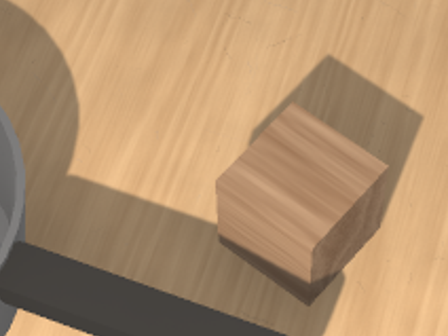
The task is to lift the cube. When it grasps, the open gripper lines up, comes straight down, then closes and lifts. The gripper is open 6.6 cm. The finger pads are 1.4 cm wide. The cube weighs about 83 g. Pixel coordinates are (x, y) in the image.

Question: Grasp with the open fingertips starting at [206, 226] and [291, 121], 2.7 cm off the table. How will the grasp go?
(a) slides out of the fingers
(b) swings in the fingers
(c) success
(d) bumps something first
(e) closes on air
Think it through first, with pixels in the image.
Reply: Way in: clear.
The fingers overlap it by 2.5 cm from their tips.
Width at the pads: 5.1 cm
Once gripped, the pads press on it head-on.
Weight: about 83 g
Center of mass: [300, 205], 2.5 cm horizontally from the middle of where it's gripped
The pads can hold that.
Answer: c
